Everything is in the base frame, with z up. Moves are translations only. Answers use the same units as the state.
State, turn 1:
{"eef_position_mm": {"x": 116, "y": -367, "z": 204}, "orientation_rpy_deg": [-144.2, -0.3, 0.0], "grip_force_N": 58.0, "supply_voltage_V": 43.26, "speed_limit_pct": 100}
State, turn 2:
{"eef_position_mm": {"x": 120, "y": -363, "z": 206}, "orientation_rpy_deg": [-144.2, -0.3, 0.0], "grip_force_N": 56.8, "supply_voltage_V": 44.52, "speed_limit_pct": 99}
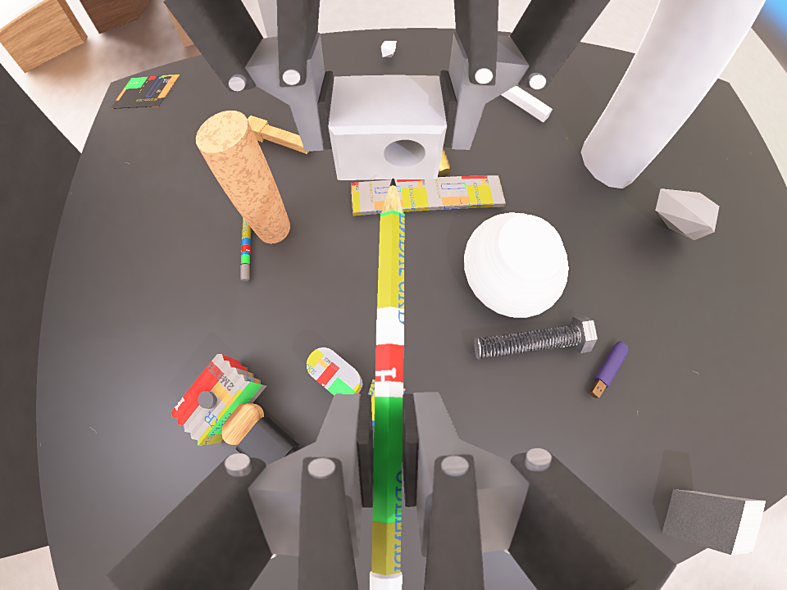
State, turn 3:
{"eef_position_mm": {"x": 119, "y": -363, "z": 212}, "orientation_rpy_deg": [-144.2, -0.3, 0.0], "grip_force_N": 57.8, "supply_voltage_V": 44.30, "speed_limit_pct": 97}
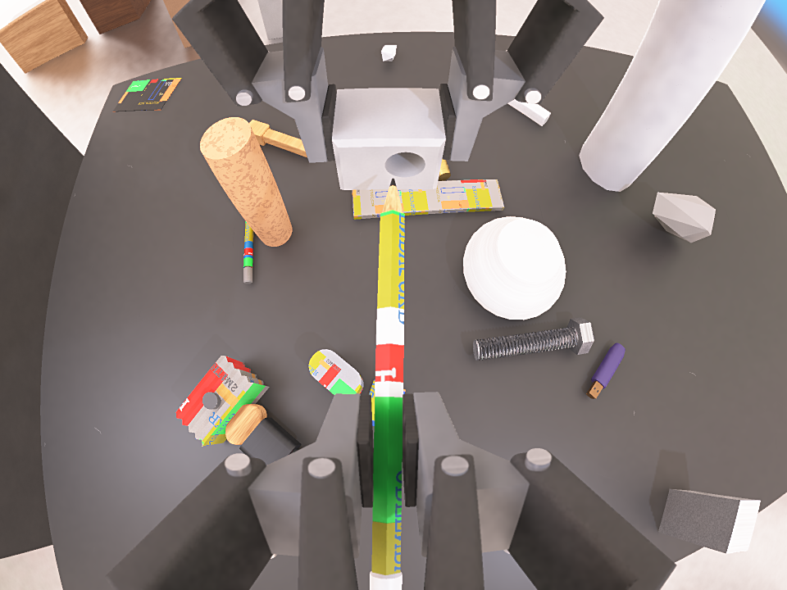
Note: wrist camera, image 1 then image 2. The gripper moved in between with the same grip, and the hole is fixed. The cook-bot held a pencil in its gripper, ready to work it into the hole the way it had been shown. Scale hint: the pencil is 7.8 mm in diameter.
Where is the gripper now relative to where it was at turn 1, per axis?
{"x": 3, "y": 4, "z": 8}

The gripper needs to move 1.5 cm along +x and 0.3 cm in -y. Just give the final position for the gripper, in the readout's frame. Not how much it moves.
{"x": 134, "y": -366, "z": 212}
